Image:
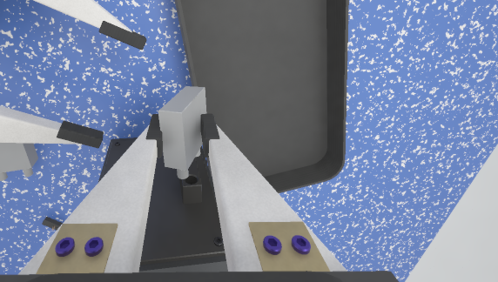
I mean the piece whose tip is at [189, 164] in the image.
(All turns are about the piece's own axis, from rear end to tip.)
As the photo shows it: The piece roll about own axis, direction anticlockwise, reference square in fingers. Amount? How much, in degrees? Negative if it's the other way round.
-22
